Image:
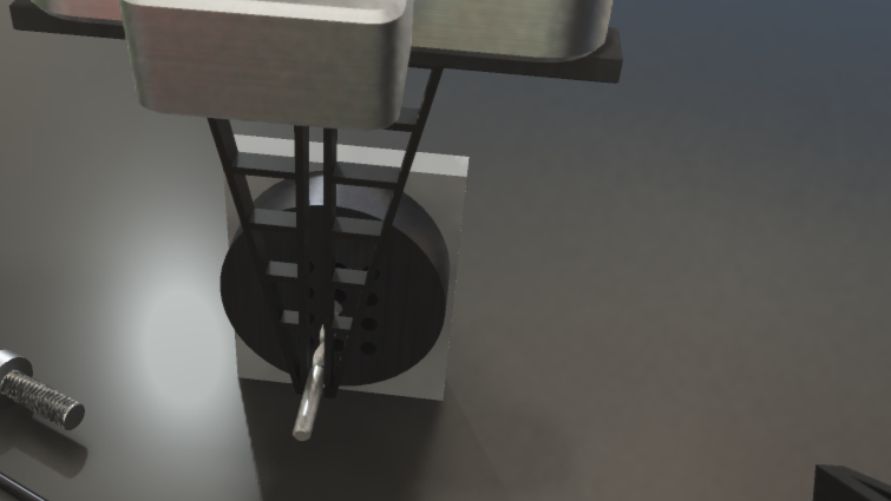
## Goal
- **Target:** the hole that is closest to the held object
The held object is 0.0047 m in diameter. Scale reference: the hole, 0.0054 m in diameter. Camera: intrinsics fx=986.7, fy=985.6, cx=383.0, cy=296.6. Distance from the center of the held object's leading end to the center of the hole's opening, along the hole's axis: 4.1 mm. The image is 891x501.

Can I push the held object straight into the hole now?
Yes. It's lined up and straight, so push it straight in.
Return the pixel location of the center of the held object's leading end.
(335, 304)
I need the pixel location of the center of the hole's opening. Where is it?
(337, 295)
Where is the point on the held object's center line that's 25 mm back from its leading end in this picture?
(321, 357)
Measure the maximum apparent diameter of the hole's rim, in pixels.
17 px
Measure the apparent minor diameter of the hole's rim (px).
13 px
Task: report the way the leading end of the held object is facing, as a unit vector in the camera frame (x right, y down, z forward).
[0.12, -0.61, 0.78]
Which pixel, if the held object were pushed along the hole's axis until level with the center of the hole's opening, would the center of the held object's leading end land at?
(337, 295)
